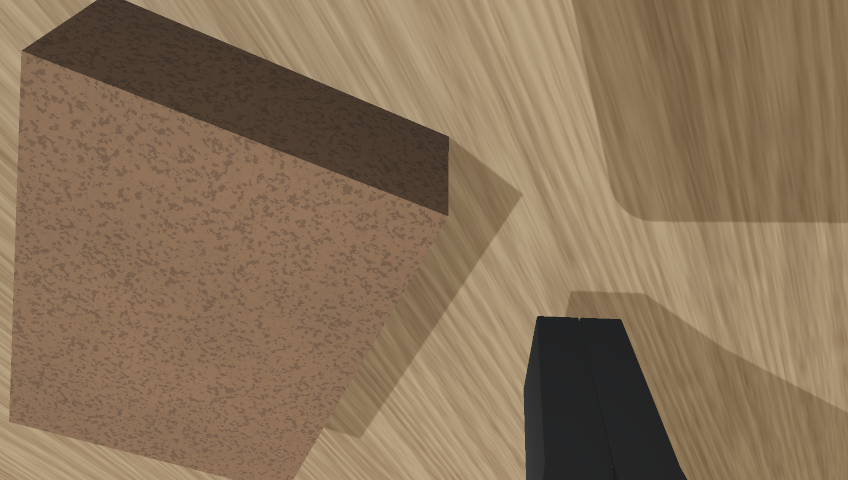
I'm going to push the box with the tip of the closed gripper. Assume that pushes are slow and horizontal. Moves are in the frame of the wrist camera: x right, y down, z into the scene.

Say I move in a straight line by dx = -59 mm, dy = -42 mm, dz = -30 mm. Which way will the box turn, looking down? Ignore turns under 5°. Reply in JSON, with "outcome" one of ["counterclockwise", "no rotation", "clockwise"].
{"outcome": "counterclockwise"}

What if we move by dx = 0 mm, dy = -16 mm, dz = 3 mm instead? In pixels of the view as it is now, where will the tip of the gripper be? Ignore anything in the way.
(566, 268)
